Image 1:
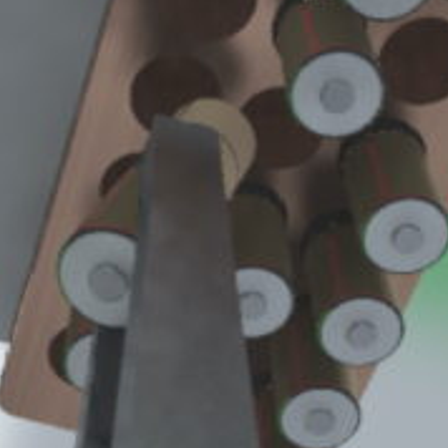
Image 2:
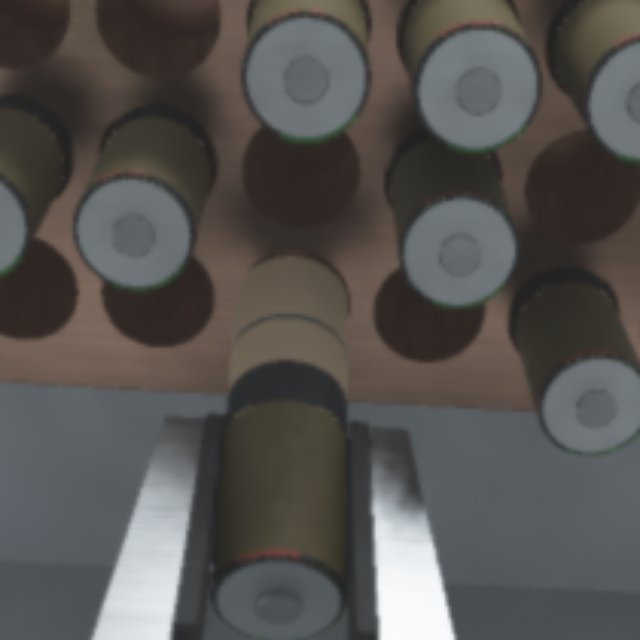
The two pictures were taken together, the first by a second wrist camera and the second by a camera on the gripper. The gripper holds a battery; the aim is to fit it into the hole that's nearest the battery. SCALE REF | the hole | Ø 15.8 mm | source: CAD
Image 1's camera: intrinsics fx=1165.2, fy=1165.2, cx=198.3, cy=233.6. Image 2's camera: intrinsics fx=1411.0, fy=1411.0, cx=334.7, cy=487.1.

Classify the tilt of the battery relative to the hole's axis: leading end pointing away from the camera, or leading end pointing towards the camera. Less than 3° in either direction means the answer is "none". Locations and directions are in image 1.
away
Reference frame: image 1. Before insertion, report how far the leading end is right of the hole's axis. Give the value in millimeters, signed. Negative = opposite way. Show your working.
Leading end at [212, 140], hole at [175, 97]
Gap along the axis ≈ 13.6 mm
Pushed straight in, it lands at [211, 106]
Its miss has a component of 35.5 px right
Scale that way ≈ 5.87 px/mm
Offset = 35.5 / 5.87 = 6.0 mm
Answer: 6.0
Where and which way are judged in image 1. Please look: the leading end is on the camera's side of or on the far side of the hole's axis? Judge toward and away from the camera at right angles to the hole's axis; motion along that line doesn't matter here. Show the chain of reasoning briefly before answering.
Image 1: leading end at [212, 140], hole at [175, 97]
Image 2: leading end at [291, 299], hole at [294, 303]
Let g be the gap along the axis, d the offset away from image 1's camera, and s the offset to the right in image 1
s ≈ 6.1 mm
In image 1 it looks 6.6 mm out along the axis: 0.4 g + 0.92 d - 0.04 s = 6.6
In image 2 it looks -0.5 mm out along the axis: 0.39 g - 0.28 d - 0.88 s = -0.5
Solving: g = 13.6 mm, d = 1.5 mm
Answer: far side
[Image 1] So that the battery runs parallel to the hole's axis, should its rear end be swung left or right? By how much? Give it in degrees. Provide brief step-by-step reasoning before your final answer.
Leading end at [212, 140]
50 mm back along its center line: [109, 280]
If it were straight, that would be at [218, 315]
The difference has a component of 109.0 px left
At about 8.11 px/mm, that's 109.0 / 8.11 = 13.4 mm
Its rear end leans asin(13.4 / 50) = 16° that way, so its leading end points right
Answer: 16° right
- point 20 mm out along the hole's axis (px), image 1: [173, 149]
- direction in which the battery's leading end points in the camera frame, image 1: [0.26, -0.41, 0.87]
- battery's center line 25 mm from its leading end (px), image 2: [285, 435]
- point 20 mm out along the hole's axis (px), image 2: [291, 364]
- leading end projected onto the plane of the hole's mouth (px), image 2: [293, 261]
